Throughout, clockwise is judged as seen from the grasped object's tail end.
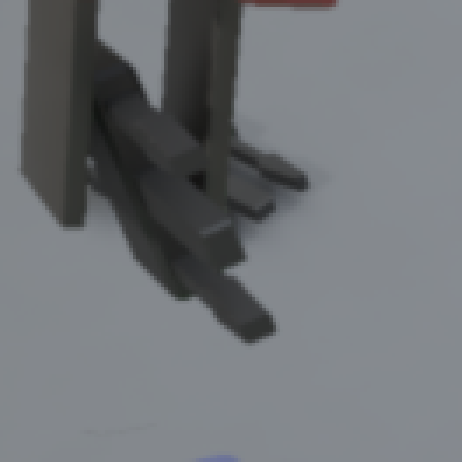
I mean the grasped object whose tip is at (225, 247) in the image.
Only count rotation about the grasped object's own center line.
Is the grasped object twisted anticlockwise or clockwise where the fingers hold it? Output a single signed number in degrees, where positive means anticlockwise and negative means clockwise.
-25
